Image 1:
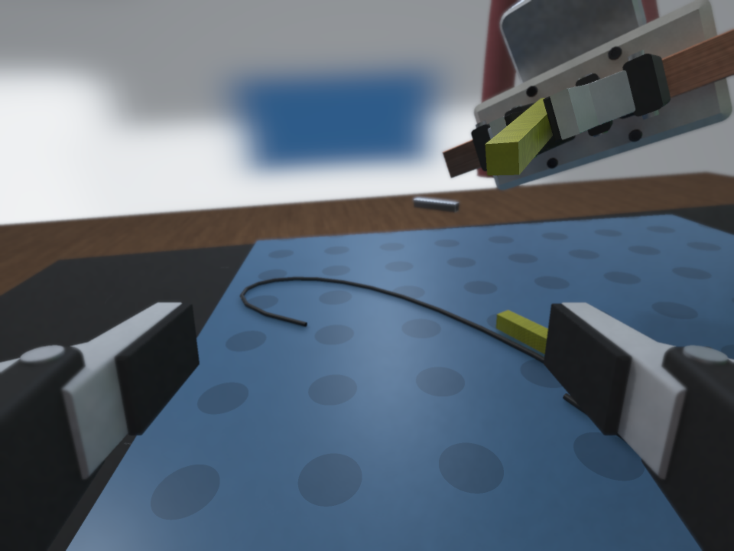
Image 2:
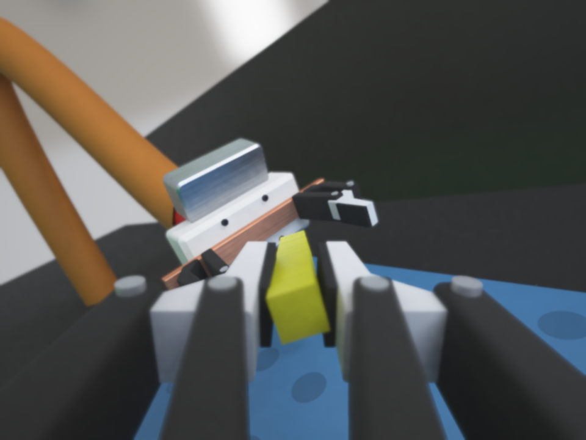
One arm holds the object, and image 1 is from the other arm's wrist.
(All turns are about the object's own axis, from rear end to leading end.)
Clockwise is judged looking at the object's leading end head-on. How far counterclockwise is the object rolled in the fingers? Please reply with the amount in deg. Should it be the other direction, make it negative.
-18

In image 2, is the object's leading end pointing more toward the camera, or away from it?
Away

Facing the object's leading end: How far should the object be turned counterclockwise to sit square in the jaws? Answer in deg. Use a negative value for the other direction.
18
